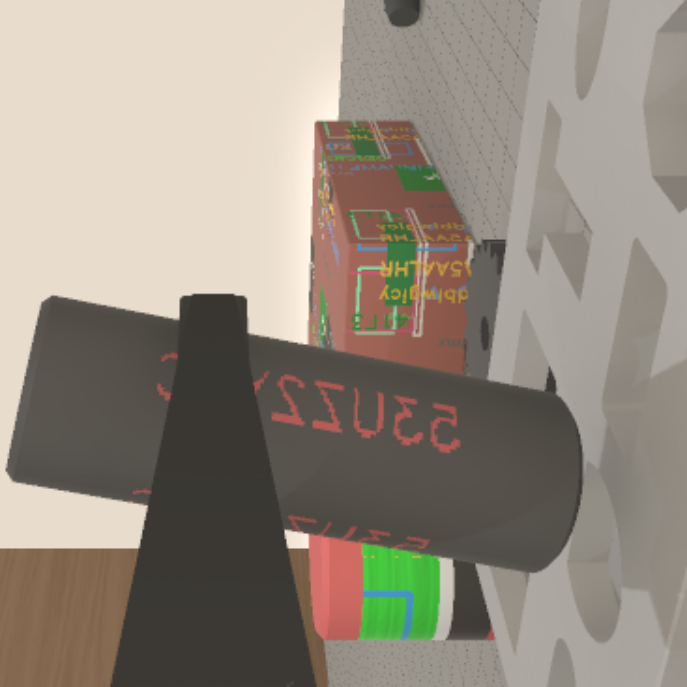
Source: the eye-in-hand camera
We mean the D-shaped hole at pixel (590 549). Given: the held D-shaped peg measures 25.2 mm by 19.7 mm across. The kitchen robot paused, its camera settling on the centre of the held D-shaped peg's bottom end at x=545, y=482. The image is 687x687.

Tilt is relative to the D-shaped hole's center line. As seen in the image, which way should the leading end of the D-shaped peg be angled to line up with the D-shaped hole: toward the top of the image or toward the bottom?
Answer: top

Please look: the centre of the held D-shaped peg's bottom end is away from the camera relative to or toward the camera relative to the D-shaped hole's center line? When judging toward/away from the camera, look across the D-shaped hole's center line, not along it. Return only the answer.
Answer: toward

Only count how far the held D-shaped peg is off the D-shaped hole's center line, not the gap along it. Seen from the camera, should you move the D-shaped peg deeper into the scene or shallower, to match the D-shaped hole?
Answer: Deeper

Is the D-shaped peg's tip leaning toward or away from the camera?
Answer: It's leaning away from the camera.

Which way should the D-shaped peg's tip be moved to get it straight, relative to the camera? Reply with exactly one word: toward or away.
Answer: toward

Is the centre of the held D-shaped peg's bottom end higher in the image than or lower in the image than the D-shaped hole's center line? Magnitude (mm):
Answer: 9.4 mm higher
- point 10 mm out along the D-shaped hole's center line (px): x=523, y=549
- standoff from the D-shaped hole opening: 8.9 mm
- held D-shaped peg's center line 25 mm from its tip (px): x=376, y=450

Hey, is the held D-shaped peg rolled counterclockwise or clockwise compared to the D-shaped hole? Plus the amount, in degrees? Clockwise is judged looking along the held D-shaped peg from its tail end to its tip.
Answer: 3 degrees clockwise
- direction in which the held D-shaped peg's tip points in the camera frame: [0.97, 0.20, 0.11]
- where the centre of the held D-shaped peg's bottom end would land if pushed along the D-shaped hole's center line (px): x=607, y=482
